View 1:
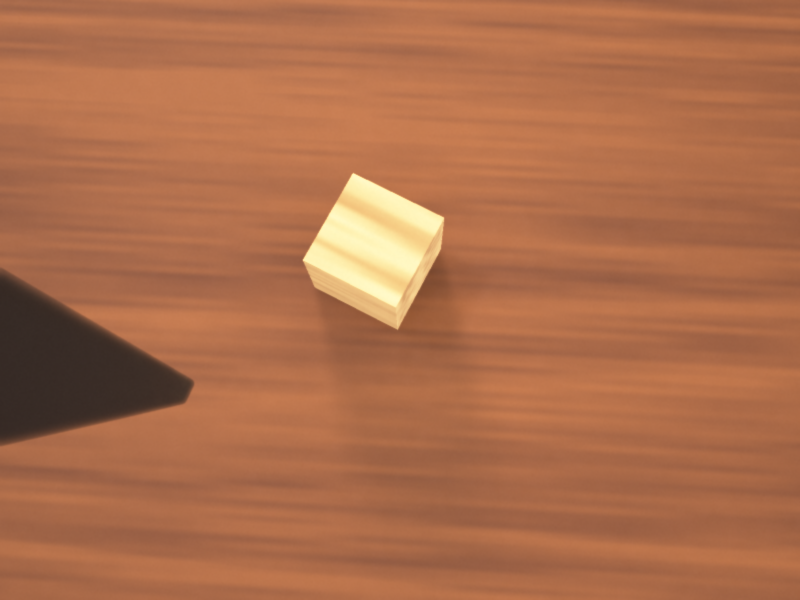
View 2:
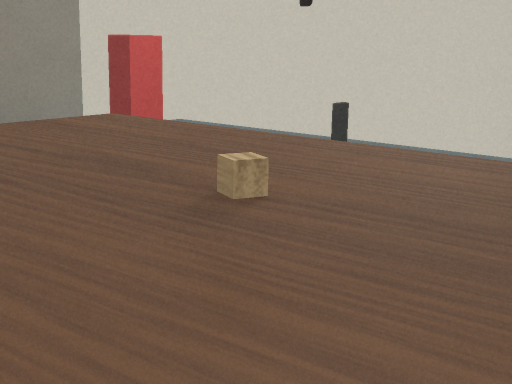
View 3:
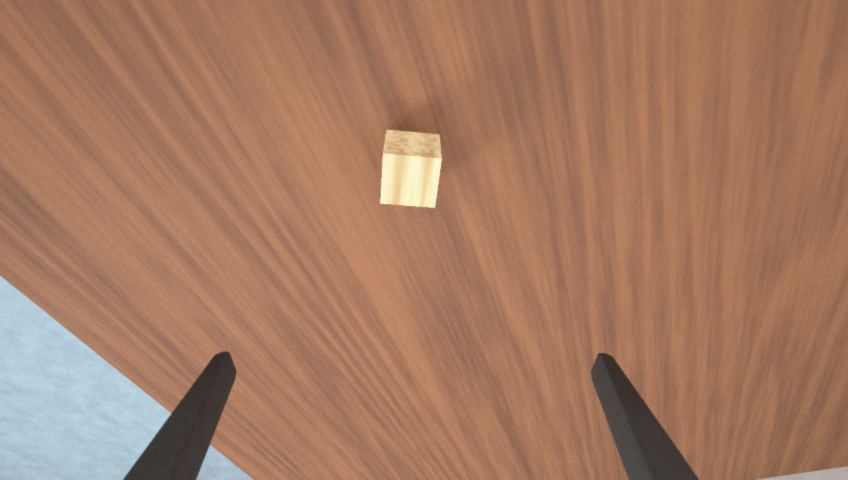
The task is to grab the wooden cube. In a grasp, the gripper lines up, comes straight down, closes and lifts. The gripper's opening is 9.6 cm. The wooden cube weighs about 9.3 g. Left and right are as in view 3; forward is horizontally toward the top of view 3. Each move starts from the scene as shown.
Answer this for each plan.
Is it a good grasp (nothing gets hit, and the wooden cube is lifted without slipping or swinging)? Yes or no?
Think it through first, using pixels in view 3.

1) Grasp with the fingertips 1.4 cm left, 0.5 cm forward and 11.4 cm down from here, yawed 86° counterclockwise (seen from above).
Open fingertips: (382, 236) and (389, 44)
Their height above the table: 0.7 cm
Way in: clear.
The fingers overlap it by 1.8 cm from their tips.
Width at the pads: 2.4 cm
Once gripped, the pads press on it head-on.
Weight: about 9.3 g
Center of mass: (410, 168), 1.1 cm horizontally from the middle of where it's gripped
The pads can hold that.
Answer: Yes

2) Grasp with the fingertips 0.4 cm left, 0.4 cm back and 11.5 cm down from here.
Open fingertips: (307, 169) and (507, 171)
Their height above the table: 0.6 cm
Way in: clear.
The fingers overlap it by 1.9 cm from their tips.
Width at the pads: 2.5 cm
Once gripped, the pads press on it about 5° from head-on.
Weight: about 9.3 g
Center of mass: (410, 168), 0.4 cm horizontally from the middle of where it's gripped
The pads can hold that.
Answer: Yes

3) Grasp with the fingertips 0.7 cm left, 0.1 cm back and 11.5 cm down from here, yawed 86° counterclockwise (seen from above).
Open fingertips: (397, 242) and (408, 57)
Their height above the table: 0.6 cm
Way in: clear.
The fingers overlap it by 1.9 cm from their tips.
Width at the pads: 2.4 cm
Once gripped, the pads press on it head-on.
Weight: about 9.3 g
Center of mass: (410, 168), 0.4 cm horizontally from the middle of where it's gripped
The pads can hold that.
Answer: Yes
